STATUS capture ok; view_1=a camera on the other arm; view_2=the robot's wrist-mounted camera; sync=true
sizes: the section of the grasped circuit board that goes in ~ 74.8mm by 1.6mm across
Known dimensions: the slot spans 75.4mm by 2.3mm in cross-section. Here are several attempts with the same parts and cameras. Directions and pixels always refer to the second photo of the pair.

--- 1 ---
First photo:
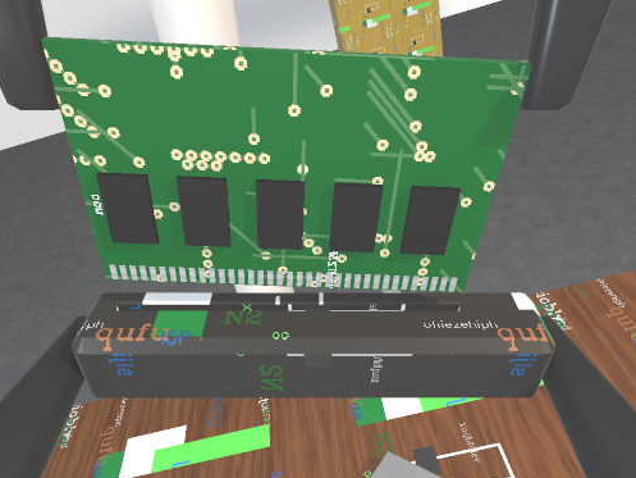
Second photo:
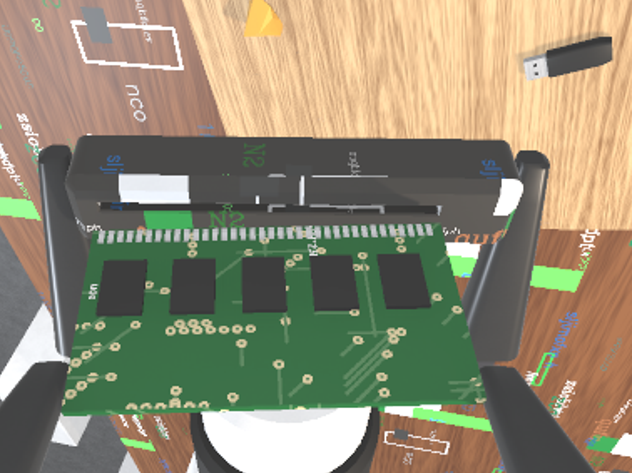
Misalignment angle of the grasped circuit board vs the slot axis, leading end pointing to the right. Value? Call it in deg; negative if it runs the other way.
-2.6
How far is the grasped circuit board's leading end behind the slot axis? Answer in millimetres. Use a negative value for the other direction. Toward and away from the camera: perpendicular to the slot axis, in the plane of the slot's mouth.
0.1
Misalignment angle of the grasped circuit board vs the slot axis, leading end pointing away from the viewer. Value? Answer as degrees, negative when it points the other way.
0.1
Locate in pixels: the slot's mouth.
(268, 209)

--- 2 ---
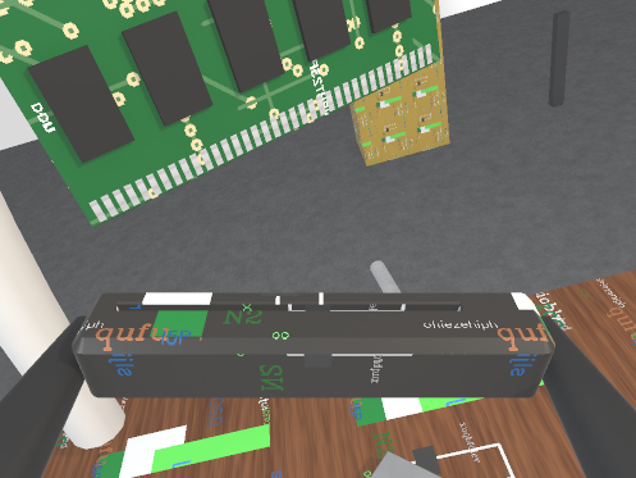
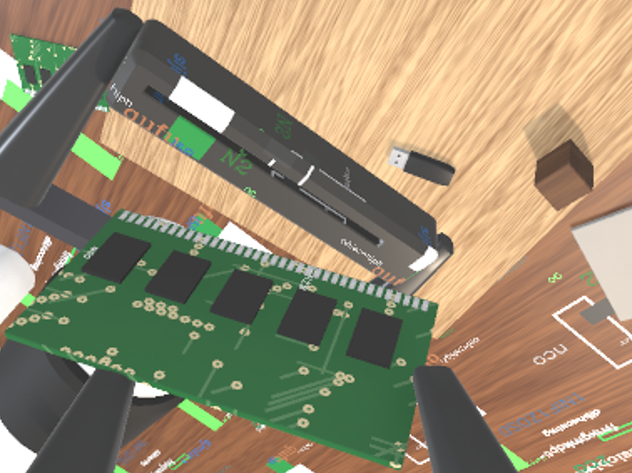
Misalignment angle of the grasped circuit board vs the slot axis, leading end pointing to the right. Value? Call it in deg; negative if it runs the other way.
12.8
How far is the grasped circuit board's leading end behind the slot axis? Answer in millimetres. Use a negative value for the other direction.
-6.3
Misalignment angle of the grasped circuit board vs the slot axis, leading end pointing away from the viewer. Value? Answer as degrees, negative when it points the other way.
9.0
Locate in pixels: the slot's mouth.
(273, 173)

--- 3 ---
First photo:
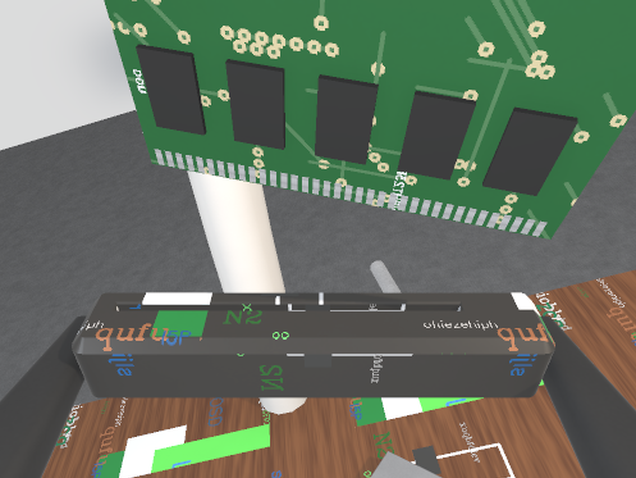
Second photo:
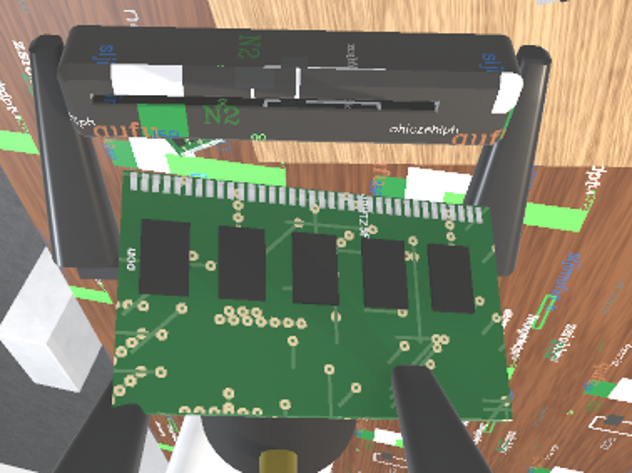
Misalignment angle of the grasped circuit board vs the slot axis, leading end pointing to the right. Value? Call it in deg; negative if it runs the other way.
-1.8
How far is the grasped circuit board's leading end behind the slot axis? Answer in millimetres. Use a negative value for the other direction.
0.3
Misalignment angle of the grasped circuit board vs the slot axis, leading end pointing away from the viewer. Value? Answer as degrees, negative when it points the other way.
-17.1
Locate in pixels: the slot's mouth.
(263, 103)

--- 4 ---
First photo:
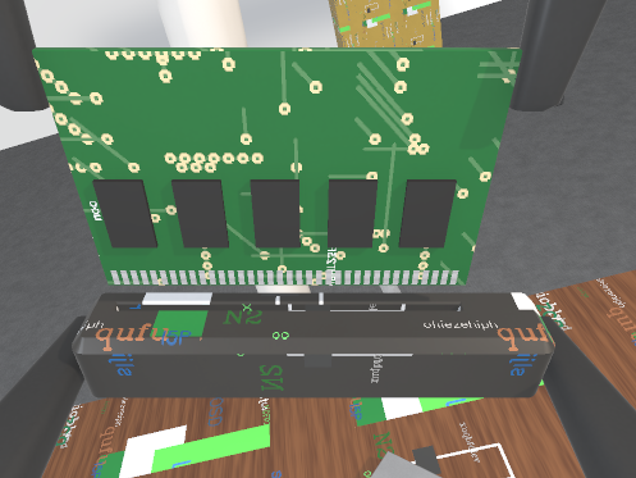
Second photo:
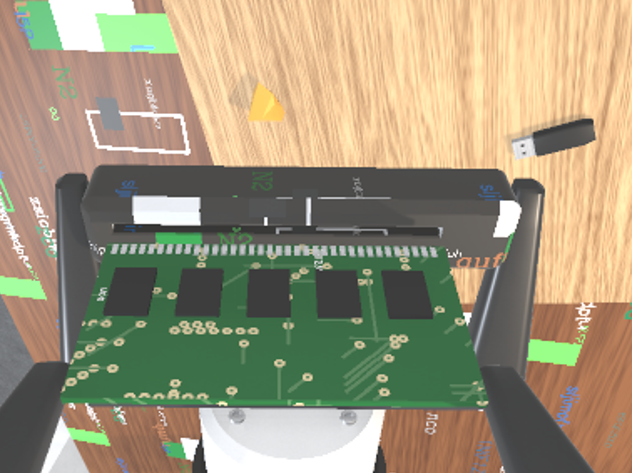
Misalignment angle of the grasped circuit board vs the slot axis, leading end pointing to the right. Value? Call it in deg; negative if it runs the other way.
0.0
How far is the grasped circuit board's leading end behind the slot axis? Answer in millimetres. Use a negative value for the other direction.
0.0
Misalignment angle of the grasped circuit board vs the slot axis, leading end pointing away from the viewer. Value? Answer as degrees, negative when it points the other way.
0.0
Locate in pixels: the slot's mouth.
(276, 230)

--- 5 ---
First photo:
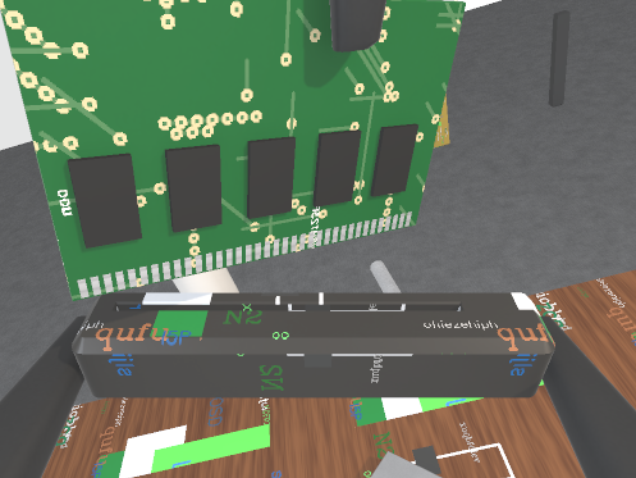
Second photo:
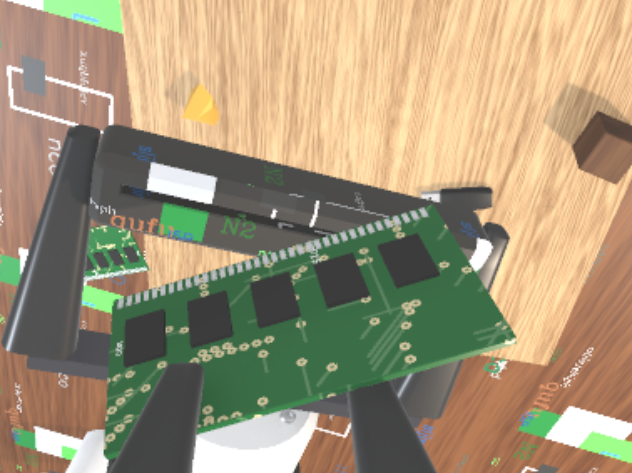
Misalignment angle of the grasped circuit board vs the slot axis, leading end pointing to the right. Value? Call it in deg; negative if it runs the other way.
-5.7
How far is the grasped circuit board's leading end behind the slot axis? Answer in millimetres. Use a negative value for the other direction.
-1.0
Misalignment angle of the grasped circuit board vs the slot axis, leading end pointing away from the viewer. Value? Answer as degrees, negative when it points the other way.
1.6
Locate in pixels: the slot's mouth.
(280, 224)

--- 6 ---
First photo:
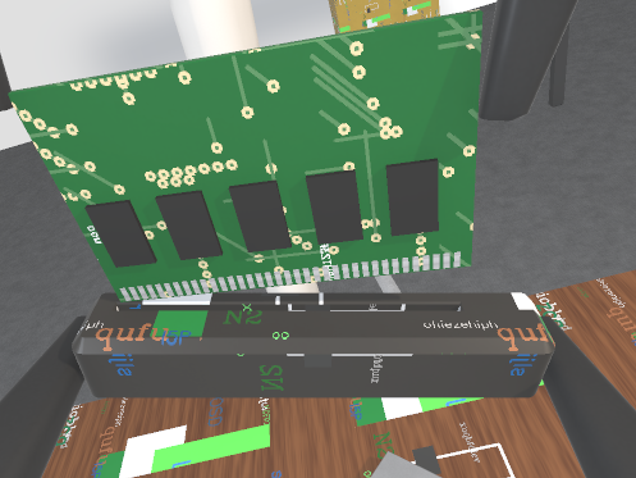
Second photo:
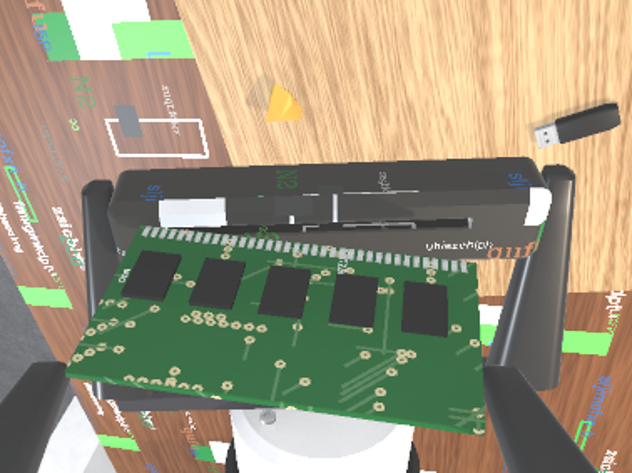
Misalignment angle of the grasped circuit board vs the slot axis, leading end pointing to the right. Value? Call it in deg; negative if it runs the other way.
9.6
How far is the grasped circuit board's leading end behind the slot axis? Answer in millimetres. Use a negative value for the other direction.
0.1
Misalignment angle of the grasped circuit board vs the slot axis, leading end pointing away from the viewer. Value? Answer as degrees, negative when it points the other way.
-0.9
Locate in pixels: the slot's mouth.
(303, 228)
